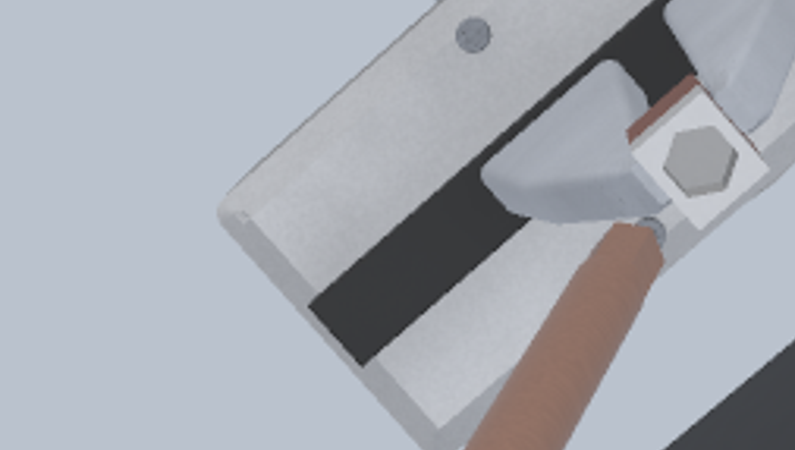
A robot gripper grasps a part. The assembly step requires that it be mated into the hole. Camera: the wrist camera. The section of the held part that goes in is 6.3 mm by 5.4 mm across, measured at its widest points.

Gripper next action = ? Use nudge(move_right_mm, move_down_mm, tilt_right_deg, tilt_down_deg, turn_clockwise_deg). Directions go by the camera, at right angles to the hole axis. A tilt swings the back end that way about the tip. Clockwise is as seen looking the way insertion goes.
nudge(6.8, -6.0, 12, -11, -20)
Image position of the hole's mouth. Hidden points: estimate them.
(700, 161)
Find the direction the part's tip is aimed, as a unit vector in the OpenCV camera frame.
[0.27, -0.35, 0.90]
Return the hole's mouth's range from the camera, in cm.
27.8 cm
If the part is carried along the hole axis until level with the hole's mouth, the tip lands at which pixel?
(625, 226)
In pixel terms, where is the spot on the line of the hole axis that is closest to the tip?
(710, 183)
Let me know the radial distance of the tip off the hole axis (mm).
9.0 mm
